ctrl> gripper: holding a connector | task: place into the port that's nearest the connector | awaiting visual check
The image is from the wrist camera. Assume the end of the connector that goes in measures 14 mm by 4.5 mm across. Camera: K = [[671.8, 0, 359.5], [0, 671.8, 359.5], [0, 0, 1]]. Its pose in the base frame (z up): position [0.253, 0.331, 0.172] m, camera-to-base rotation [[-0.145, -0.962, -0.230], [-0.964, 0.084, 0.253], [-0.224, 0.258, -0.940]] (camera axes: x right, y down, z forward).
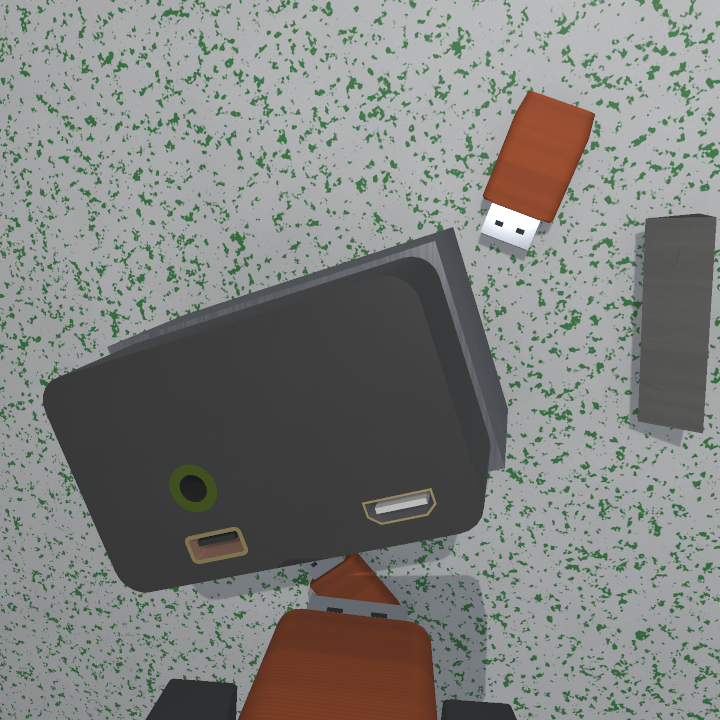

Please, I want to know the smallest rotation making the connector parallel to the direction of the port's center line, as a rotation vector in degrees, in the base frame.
[-11, -10, 0]

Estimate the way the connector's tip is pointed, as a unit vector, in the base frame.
[-0.18, 0.18, -0.97]

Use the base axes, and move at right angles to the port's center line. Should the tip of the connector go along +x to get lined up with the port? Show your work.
Move right ≈ 0.6 mm, along [-0.43, -0.90, 0.00]
Move to the far side ≈ 4.6 mm, along [-0.90, 0.43, 0.00]
x: 0.6 × -0.43 + 4.6 × -0.9 = -4.4 mm
Final answer: no

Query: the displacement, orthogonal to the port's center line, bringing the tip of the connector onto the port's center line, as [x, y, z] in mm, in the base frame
[-4.4, 1.5, 0.0]

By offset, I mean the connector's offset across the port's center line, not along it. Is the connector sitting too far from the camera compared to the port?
No

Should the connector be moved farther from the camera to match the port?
Yes

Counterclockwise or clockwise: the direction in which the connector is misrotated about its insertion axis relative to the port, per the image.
clockwise

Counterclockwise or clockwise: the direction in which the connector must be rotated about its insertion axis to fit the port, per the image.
counterclockwise

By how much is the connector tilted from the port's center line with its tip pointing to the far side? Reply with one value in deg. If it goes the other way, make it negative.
14

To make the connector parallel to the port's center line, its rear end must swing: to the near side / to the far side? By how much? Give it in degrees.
far side, 14°

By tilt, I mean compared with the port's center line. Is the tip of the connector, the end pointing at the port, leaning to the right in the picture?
No

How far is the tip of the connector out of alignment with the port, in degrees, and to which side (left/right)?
5 degrees, left
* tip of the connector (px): (357, 614)
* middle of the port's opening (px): (400, 507)
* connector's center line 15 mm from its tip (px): (349, 668)
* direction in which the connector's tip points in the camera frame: [0.07, -0.07, 1.00]

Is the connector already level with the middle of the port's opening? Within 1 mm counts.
no
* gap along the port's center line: 42.0 mm
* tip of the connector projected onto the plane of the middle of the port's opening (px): (404, 488)
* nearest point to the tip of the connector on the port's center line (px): (352, 640)
